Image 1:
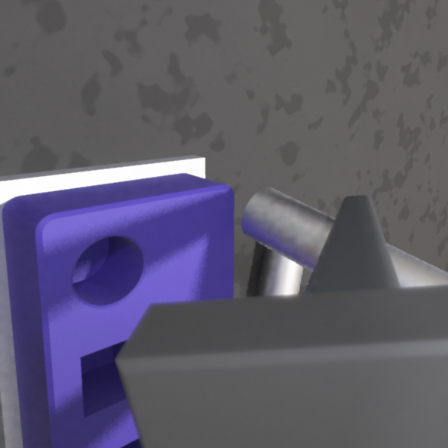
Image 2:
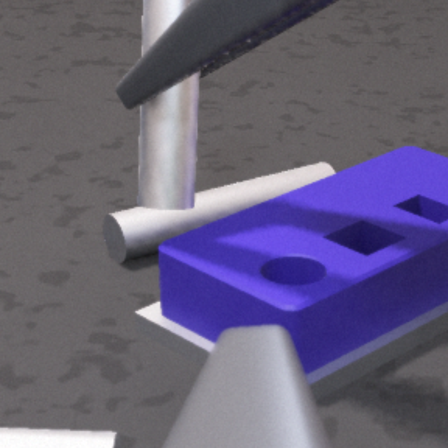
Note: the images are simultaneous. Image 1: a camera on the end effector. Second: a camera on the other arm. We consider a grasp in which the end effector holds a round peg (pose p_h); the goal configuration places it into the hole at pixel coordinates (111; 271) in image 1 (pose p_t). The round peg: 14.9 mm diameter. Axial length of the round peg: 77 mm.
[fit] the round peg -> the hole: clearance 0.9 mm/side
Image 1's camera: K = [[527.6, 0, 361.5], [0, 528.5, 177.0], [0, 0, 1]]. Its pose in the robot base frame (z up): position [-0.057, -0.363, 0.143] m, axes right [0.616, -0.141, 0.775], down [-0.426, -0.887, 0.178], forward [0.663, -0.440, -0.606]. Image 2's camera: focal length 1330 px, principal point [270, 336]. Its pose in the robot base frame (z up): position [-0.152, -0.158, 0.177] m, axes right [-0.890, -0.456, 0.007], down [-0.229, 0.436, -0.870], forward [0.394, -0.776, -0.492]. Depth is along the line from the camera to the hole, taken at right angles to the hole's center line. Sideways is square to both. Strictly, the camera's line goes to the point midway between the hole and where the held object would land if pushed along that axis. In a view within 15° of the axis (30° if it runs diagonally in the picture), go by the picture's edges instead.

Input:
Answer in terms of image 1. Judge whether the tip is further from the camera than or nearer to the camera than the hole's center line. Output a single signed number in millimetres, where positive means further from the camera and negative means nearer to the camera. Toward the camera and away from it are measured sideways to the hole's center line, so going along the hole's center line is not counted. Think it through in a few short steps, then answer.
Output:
Image 1: tip at [260, 212], hole at [111, 271]
Image 2: tip at [166, 205], hole at [293, 269]
Let g be the gap along the axis, d the offset away from image 1's camera, and s the offset downward in image 1
s ≈ -28.0 mm
In image 1 it looks 22.7 mm out along the axis: 0.54 g + 0.83 d + 0.16 s = 22.7
In image 2 it looks 16.2 mm out along the axis: 0.89 g + 0.43 d + 0.11 s = 16.2
Solving: g = 8.5 mm, d = 27.2 mm
=> 27.2
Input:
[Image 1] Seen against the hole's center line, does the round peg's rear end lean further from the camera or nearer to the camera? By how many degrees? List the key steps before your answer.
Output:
Tip at [260, 212]
10 mm back along its center line: [288, 226]
If it were straight, that would be at [285, 220]
The difference has a component of 6.1 px further from the camera
At about 2.62 px/mm, that's 6.1 / 2.62 = 2.3 mm
Its rear end leans asin(2.3 / 10) = 13° that way, so its tip points nearer to the camera
=> further, 13°
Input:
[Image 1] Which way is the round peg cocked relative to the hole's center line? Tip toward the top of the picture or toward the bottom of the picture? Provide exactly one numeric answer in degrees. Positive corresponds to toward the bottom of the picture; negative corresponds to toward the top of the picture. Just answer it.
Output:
-6
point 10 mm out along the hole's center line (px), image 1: [132, 284]
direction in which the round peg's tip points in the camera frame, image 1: [-0.83, -0.35, 0.43]
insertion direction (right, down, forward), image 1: [-0.78, -0.18, 0.61]
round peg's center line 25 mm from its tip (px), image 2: [169, 109]
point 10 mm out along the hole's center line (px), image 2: [294, 233]
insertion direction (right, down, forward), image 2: [-0.01, 0.87, 0.49]
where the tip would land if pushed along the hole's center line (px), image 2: [167, 233]
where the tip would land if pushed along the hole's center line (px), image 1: [241, 206]
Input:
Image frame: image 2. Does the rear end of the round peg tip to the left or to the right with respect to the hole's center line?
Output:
right
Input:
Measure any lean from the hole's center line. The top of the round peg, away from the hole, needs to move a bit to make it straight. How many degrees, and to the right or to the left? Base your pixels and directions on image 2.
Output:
3° to the left
